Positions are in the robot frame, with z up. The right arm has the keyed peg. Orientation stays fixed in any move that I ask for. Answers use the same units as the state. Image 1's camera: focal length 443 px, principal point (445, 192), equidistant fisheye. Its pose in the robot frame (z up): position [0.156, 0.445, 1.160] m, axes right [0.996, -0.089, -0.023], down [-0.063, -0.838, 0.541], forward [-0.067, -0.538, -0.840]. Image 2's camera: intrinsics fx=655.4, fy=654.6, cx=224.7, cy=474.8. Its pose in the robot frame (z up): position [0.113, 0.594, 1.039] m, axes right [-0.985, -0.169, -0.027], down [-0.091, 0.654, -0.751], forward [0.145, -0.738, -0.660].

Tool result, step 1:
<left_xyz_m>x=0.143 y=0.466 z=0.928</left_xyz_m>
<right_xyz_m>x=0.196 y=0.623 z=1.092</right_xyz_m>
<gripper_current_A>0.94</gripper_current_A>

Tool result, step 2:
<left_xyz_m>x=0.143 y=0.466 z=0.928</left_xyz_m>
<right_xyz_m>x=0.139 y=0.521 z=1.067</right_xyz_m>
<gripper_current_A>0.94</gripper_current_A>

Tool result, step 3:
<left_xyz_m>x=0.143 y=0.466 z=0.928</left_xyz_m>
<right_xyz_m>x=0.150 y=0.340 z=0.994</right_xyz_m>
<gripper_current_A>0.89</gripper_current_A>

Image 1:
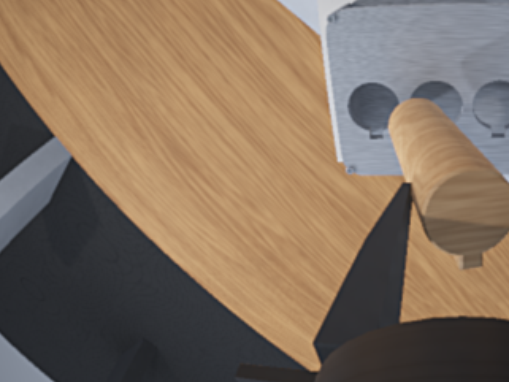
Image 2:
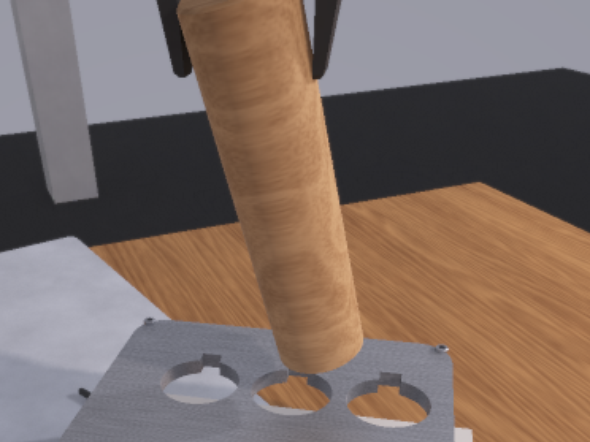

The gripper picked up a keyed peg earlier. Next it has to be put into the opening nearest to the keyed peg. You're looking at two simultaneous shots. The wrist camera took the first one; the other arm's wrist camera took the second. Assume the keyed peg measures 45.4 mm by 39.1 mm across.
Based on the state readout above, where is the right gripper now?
x=0.150 y=0.340 z=0.994
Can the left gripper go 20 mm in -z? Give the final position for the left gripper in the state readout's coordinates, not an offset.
x=0.143 y=0.466 z=0.908
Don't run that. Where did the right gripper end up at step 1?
x=0.196 y=0.623 z=1.092
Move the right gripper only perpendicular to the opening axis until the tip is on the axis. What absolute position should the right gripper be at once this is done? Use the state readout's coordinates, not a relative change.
x=0.163 y=0.344 z=0.994
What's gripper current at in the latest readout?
0.89 A
